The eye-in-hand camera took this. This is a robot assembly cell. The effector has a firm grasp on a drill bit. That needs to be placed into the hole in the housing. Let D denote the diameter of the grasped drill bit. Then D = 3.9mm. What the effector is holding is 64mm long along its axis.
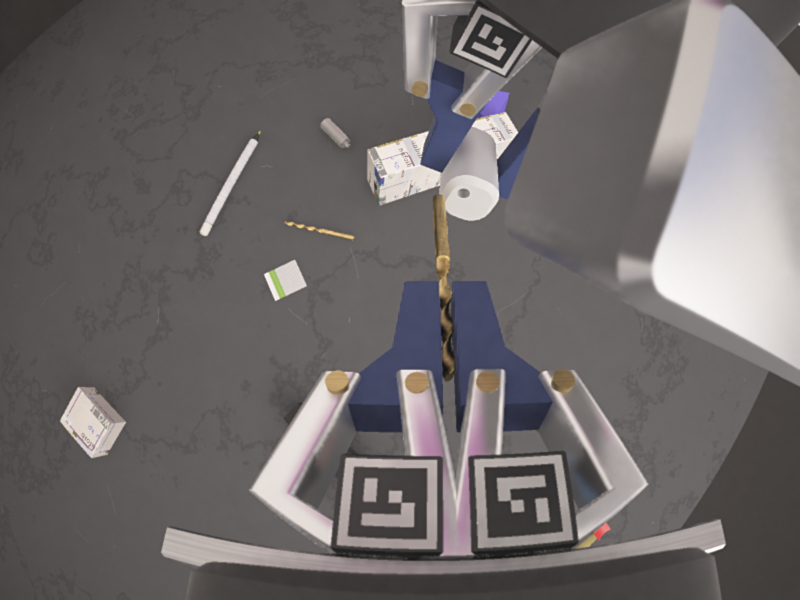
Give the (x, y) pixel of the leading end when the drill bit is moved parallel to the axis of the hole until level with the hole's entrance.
(438, 195)
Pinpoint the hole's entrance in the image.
(463, 193)
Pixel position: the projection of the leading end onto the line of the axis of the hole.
(463, 195)
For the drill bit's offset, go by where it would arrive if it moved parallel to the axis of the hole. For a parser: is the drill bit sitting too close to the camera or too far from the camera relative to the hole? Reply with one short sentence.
It is too far from the camera.
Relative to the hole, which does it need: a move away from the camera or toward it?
toward
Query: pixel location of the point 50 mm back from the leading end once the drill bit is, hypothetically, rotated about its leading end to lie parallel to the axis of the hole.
(424, 336)
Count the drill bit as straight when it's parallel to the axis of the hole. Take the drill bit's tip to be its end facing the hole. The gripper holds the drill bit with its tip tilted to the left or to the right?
The tip is tilted to the left.
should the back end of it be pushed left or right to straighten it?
left
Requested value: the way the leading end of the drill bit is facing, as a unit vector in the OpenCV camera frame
[0.03, -0.77, 0.64]
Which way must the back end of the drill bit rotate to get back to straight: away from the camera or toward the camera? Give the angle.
Away from the camera, 6.8°
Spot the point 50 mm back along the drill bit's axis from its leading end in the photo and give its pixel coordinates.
(446, 324)
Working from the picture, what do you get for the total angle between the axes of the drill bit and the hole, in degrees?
9.0°
